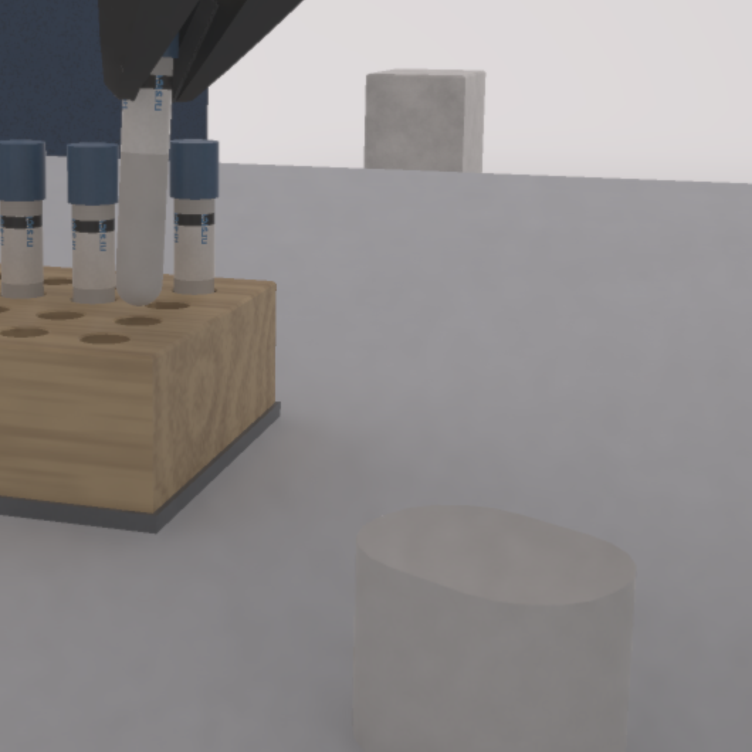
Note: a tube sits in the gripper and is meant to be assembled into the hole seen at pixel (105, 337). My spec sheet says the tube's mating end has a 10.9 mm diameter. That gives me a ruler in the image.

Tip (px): (137, 305)
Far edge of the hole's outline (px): (105, 332)
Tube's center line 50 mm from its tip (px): (147, 87)
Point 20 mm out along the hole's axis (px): (104, 250)
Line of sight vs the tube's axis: 81°
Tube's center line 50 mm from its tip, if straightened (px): (137, 87)
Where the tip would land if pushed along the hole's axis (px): (138, 332)
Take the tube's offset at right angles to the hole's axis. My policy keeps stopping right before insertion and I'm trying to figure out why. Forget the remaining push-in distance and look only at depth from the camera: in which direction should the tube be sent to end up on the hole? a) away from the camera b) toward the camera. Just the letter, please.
b
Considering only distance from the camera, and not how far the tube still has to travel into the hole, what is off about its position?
It is too far from the camera
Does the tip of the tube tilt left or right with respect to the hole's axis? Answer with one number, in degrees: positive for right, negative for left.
-3
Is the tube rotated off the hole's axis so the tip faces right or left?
Left
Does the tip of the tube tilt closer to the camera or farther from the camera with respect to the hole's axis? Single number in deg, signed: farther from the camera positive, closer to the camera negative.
-2
